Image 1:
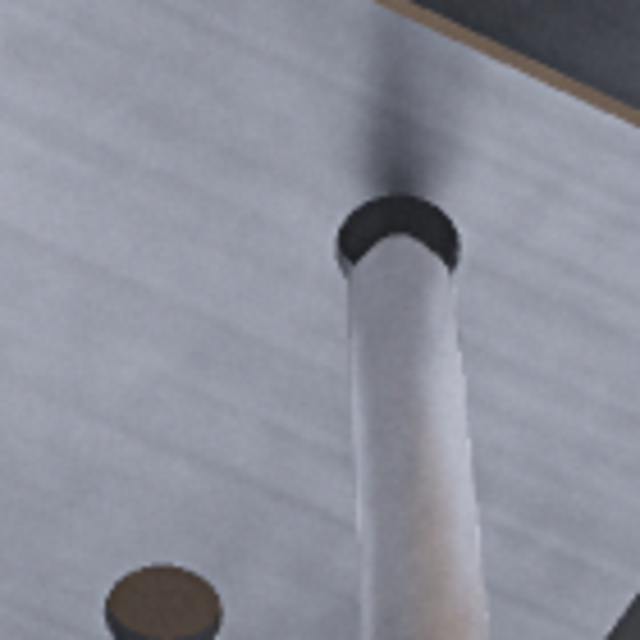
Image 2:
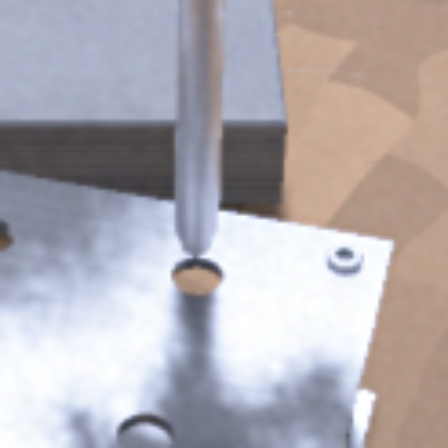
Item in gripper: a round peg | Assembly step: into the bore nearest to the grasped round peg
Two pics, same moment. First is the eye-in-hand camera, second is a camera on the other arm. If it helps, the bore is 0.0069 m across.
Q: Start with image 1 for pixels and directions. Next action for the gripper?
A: Swing the round peg's back end 8 degrees away from the camera, pivoting on its tip. Shift the round peg 1.3 mm away from the camera. Then push it straight in.
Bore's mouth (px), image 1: [397, 248]
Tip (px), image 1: [398, 265]
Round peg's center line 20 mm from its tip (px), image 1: [411, 435]
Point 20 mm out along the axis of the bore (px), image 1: [401, 460]
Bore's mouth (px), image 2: [197, 275]
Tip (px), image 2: [195, 247]
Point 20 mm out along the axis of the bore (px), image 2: [203, 159]
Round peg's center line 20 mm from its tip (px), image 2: [198, 116]
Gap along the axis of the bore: 3.8 mm
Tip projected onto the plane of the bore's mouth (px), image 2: [195, 269]
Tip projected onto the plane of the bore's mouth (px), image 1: [397, 228]
